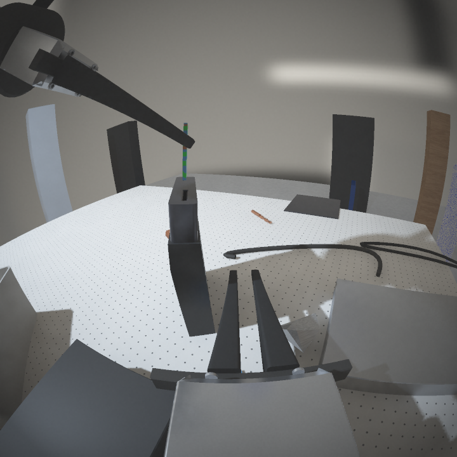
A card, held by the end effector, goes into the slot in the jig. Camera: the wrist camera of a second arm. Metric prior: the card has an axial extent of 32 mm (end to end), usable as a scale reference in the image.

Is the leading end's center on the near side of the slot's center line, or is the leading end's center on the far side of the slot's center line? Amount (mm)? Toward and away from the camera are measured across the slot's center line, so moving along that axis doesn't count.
Can't tell exactly from this view: somewhere between 7.0 mm to the near side and 4.0 mm to the far side. I'd look again from closer, or from another side.

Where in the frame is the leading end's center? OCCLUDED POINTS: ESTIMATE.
(184, 176)

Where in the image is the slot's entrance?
(184, 194)

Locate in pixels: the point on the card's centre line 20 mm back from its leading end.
(185, 143)

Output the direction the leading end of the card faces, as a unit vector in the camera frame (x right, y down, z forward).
[-0.06, 0.92, 0.40]

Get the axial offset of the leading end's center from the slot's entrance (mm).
11.5

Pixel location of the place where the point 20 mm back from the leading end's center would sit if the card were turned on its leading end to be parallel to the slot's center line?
(185, 143)

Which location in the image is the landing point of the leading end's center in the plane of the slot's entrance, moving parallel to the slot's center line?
(184, 194)

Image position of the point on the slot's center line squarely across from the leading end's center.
(184, 176)

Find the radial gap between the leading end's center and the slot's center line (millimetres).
0.1
